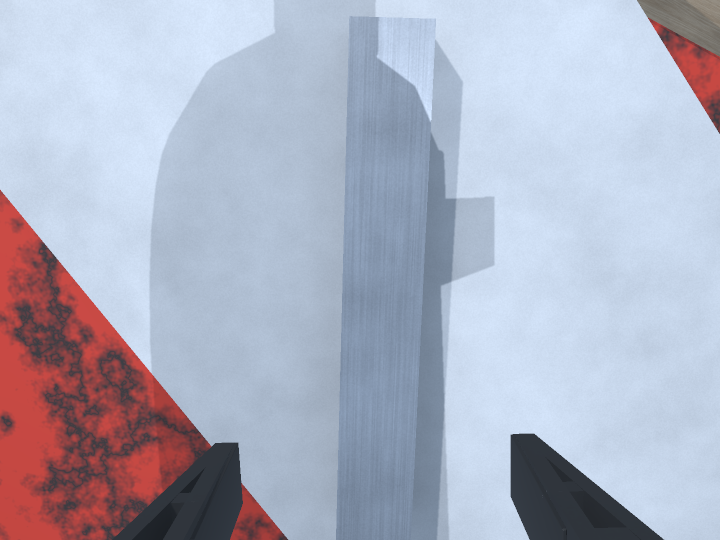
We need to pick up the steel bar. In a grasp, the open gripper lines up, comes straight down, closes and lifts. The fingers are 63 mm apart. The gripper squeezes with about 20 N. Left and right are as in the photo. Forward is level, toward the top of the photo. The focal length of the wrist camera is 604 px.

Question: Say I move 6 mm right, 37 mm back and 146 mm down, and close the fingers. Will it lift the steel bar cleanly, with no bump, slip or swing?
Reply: No.

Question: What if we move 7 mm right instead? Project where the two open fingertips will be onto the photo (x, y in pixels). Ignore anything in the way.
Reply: [269, 473] and [539, 465]

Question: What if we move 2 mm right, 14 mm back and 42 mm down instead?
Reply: [277, 446] and [482, 440]
